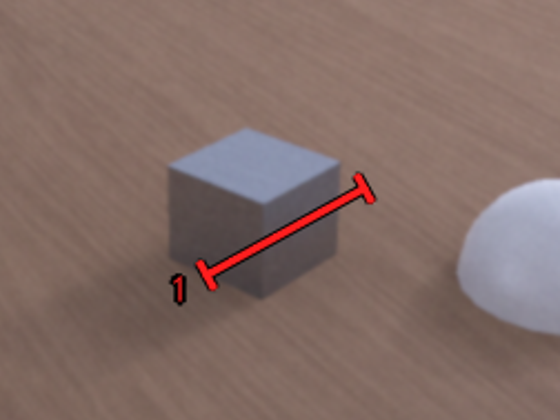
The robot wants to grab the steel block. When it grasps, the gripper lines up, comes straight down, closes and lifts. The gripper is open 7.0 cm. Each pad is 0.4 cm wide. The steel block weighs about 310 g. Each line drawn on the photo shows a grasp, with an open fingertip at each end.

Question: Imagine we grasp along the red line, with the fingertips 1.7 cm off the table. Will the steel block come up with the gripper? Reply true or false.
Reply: true
